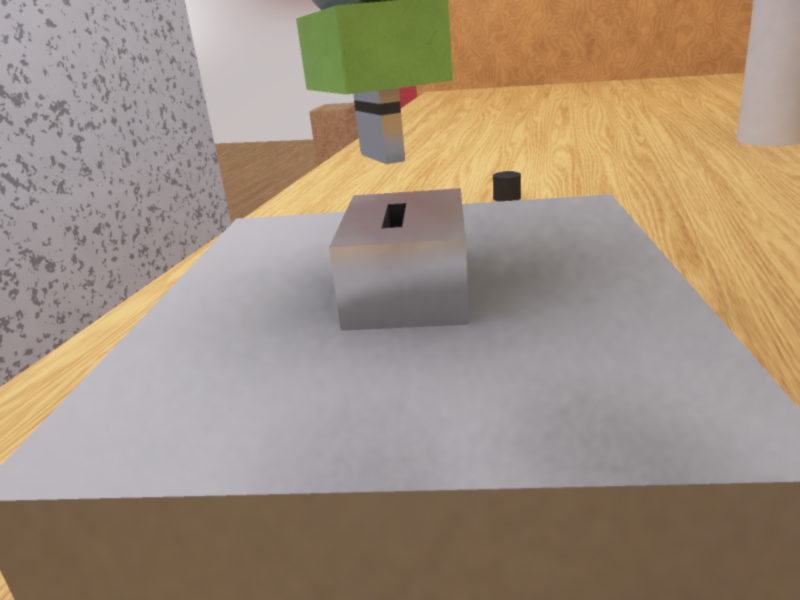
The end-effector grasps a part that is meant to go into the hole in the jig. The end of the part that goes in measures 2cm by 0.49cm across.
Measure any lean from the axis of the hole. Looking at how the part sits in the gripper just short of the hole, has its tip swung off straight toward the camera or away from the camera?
Its tip has swung 3° toward the camera.
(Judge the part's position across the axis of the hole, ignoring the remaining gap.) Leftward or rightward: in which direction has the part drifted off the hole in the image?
Leftward
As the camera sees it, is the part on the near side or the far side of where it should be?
the far side
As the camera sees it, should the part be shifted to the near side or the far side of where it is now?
the near side
